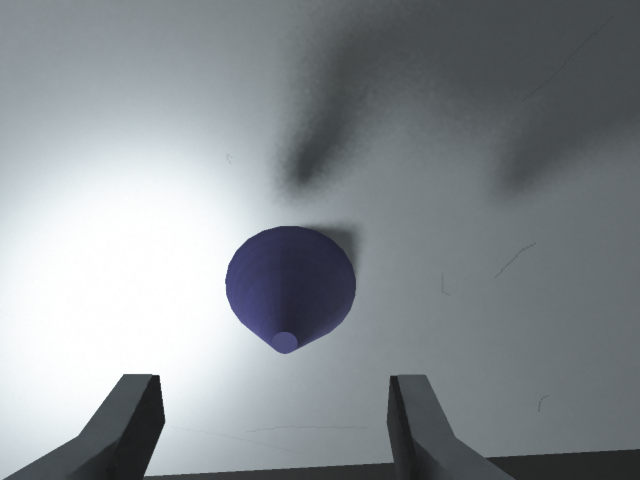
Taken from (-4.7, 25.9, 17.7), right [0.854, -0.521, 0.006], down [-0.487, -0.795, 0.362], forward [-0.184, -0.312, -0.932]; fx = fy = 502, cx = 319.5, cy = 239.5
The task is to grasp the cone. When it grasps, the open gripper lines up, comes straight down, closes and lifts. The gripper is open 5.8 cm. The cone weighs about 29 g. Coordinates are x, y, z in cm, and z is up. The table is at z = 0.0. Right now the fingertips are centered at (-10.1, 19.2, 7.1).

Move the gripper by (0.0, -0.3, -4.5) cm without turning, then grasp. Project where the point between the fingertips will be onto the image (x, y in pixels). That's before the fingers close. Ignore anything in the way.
(289, 319)

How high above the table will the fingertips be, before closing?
2.6 cm

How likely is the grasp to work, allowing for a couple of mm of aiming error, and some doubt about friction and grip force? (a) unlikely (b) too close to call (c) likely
b

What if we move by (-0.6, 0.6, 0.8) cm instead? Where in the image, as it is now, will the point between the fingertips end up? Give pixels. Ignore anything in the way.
(237, 412)

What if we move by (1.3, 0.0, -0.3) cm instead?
(317, 369)

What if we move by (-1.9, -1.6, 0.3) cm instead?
(246, 477)

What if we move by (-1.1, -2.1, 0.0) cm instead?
(284, 469)

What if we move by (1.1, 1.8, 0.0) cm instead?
(272, 329)

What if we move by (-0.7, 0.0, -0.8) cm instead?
(257, 389)

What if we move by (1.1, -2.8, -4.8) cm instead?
(354, 350)

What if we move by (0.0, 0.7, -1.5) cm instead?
(266, 345)
